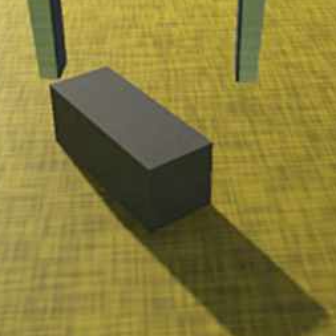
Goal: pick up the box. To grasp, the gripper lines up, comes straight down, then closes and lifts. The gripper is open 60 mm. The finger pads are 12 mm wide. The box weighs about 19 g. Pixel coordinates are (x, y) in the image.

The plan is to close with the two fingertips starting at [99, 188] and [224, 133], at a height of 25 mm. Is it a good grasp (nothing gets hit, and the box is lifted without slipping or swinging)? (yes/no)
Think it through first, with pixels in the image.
Way in: clear.
The fingers overlap it by 6 mm from their tips.
Width at the pads: 30 mm
Once gripped, the pads press on it head-on.
Weight: about 19 g
Center of mass: [126, 141], 32 mm horizontally from the middle of where it's gripped
The pads can hold that.
Answer: yes
